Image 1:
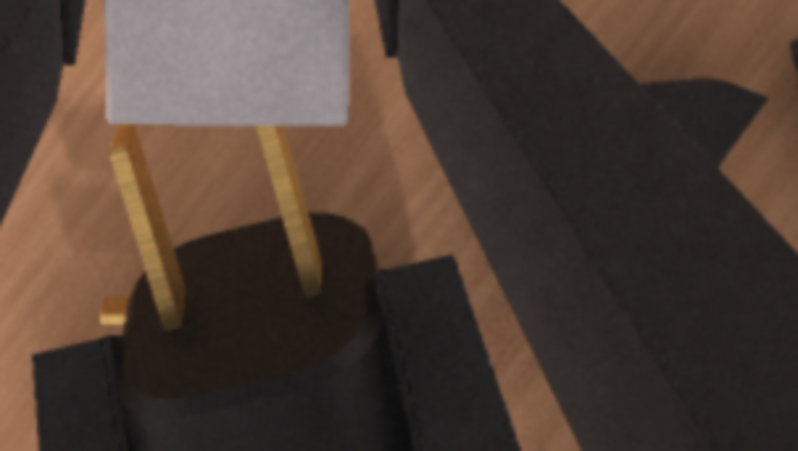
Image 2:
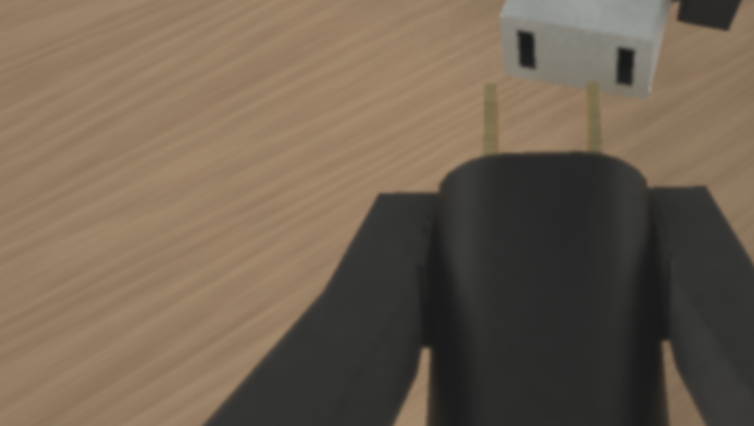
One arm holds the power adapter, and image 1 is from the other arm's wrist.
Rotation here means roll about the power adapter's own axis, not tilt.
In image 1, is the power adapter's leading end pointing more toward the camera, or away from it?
toward
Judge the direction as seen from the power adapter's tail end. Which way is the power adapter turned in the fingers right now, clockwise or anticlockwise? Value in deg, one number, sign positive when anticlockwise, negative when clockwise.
0
